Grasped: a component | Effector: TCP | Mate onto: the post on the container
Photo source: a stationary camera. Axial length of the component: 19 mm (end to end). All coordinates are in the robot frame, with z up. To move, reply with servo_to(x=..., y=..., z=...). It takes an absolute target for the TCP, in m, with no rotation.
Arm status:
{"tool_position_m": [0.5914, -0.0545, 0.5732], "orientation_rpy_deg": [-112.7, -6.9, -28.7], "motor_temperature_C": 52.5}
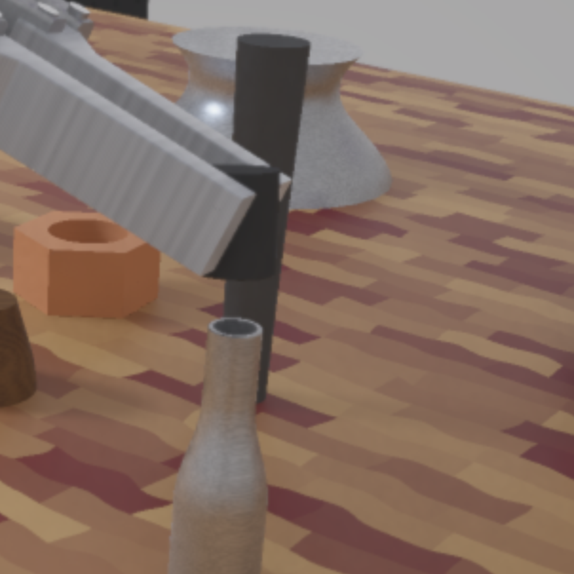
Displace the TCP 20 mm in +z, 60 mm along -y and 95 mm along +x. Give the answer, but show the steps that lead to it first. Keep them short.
Now at [0.5914, -0.0545, 0.5732]
Move by [0.0950, -0.0600, 0.0200]
x: 0.5914 + 0.0950 = 0.6864
y: -0.0545 - 0.0600 = -0.1145
z: 0.5732 + 0.0200 = 0.5932
Final answer: servo_to(x=0.6864, y=-0.1145, z=0.5932)

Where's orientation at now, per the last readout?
[-112.7, -6.9, -28.7]

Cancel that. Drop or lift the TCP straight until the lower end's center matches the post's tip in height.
servo_to(x=0.5914, y=-0.0545, z=0.5615)
